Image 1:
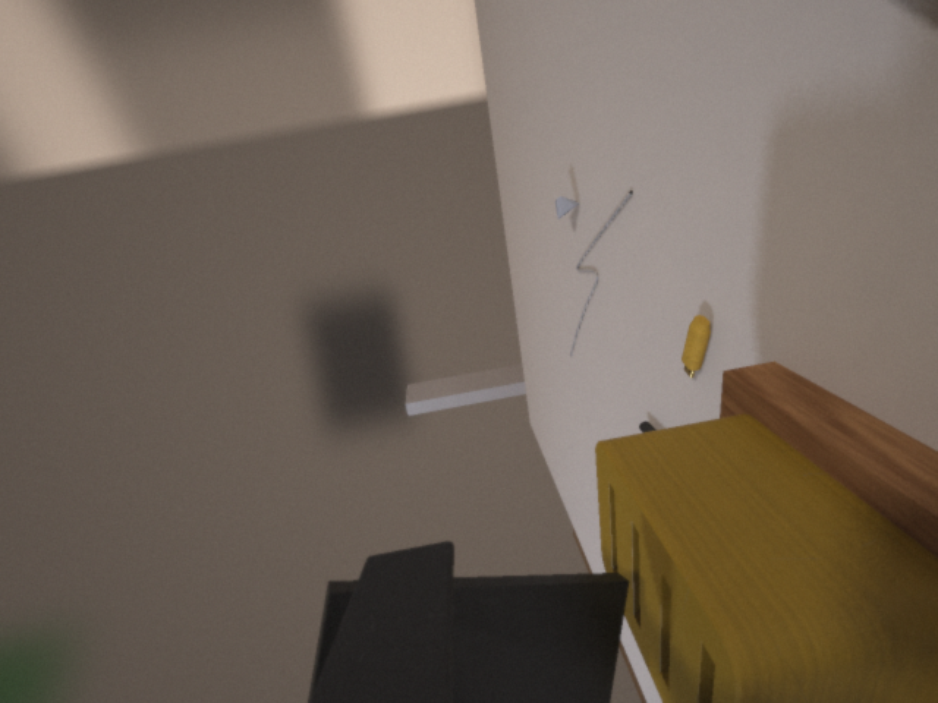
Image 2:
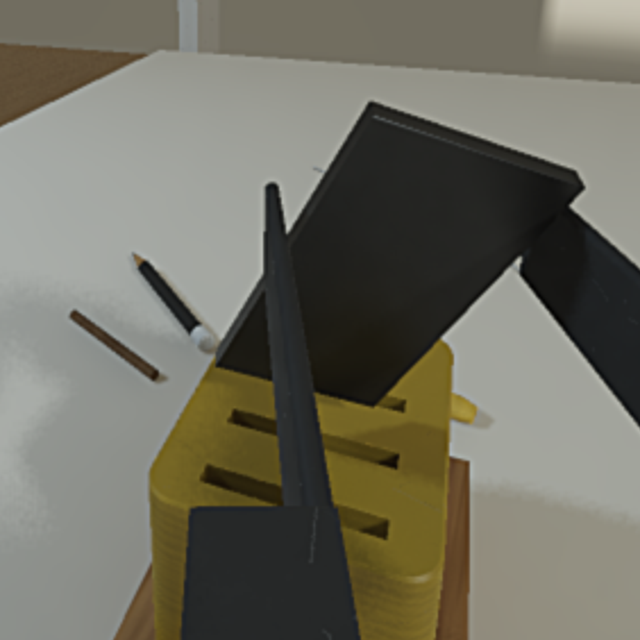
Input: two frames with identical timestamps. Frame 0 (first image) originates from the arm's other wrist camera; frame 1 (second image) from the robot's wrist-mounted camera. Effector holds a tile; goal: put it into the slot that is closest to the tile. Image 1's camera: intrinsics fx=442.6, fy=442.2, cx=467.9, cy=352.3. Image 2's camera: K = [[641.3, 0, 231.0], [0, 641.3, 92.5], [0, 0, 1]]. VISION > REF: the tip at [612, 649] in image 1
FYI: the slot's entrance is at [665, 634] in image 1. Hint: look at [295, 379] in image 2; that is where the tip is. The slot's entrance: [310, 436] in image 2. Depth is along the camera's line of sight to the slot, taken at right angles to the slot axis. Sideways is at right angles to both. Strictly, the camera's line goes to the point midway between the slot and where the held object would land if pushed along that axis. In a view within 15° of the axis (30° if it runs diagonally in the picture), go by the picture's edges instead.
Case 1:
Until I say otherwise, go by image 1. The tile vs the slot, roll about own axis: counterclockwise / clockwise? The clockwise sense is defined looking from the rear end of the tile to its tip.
counterclockwise
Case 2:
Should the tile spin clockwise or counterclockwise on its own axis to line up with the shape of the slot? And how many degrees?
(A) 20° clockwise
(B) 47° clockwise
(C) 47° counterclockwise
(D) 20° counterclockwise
A
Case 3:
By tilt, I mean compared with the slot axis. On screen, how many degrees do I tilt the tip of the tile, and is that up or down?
3°, up
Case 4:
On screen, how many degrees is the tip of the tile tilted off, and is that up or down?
3°, down
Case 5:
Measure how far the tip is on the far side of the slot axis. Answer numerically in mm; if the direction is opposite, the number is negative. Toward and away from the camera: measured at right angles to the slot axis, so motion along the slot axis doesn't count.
5.4
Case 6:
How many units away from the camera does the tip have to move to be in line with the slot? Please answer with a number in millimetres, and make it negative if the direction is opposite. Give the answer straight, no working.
-5.4
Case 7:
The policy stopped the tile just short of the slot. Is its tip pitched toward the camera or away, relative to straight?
Its tip is pitched away from the camera.
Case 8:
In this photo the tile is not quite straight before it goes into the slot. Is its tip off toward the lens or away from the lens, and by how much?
Away from the lens, 28°
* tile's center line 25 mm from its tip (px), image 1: [544, 657]
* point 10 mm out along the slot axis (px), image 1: [632, 640]
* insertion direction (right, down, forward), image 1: [0.98, -0.18, 0.02]
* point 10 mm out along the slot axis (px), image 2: [312, 406]
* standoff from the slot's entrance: 15.8 mm
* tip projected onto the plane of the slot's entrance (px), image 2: [293, 427]
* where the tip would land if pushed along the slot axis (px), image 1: [662, 639]
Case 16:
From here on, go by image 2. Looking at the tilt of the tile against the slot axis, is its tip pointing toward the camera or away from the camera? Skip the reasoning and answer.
away
